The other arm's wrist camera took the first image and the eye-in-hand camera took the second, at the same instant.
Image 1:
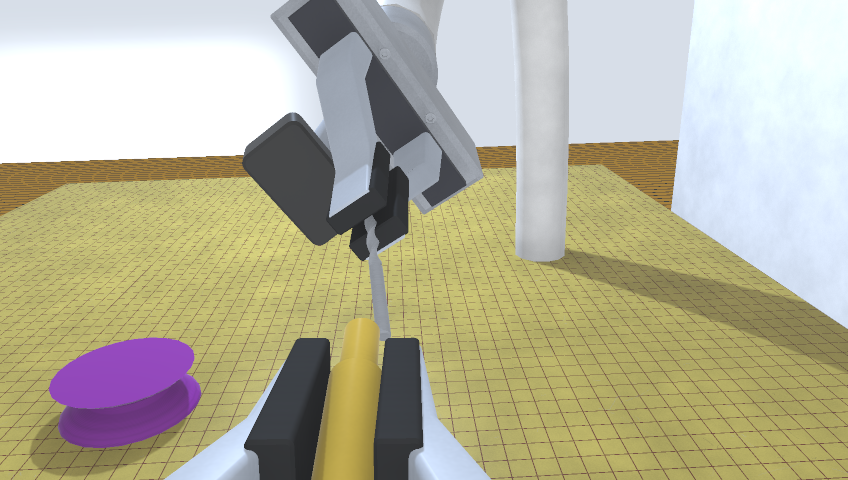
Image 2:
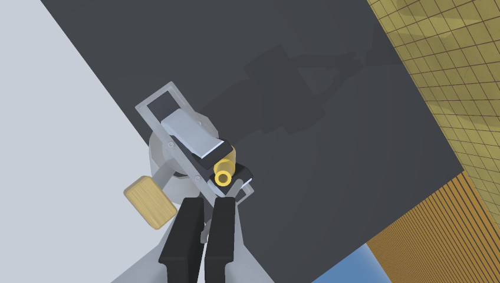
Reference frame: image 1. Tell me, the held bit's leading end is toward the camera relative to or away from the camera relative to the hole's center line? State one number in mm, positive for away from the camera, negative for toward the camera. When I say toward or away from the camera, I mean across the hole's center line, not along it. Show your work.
Image 1: leading end at (383, 337), hole at (362, 332)
Image 2: leading end at (239, 182), hole at (223, 178)
Let g be the gap along the axis, d the offset away from image 1's camera, and s the offset to the right in image 1
s ≈ 4.6 mm
In image 1 it looks -0.6 mm out along the axis: 0.6 g - 0.8 d + 0.02 s = -0.6
In image 2 it looks 7.3 mm across the axis (right is positive): 0.65 d + 0.76 s = 7.3
Solving: g = 6.6 mm, d = 5.9 mm
=> +5.9
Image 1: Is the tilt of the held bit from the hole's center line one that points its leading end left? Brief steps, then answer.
Leading end at (383, 337)
30 mm back along its center line: (373, 250)
If it were straight, that would be at (388, 266)
The difference has a component of 15.6 px left
At about 3.84 px/mm, that's 15.6 / 3.84 = 4.1 mm
Its back end leans asin(4.1 / 30) = 8° that way, so its leading end points right
=> no
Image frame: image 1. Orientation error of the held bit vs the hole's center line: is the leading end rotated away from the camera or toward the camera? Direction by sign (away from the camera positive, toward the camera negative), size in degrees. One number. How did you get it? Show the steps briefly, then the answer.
Leading end at (383, 337)
30 mm back along its center line: (373, 250)
If it were straight, that would be at (388, 266)
The difference has a component of 16.3 px toward the camera
At about 3.31 px/mm, that's 16.3 / 3.31 = 4.9 mm
Its back end leans asin(4.9 / 30) = 9° that way, so its leading end points away from the camera
=> +9
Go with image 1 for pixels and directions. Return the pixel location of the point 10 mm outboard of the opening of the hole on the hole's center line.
(365, 304)
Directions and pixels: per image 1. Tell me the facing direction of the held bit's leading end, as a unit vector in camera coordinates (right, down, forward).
[0.14, 0.62, -0.77]
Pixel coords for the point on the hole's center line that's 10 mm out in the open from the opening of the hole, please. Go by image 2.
(222, 185)
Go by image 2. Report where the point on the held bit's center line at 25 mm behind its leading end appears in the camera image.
(224, 204)
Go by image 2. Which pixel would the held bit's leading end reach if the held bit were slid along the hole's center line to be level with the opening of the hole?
(239, 177)
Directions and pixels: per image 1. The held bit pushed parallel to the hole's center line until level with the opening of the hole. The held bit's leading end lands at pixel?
(382, 355)
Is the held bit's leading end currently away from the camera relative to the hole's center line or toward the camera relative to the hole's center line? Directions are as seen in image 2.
toward
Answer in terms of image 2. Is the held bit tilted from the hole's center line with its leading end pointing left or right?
right
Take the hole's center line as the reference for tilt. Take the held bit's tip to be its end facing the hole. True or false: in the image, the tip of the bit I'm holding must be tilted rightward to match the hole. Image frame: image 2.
False
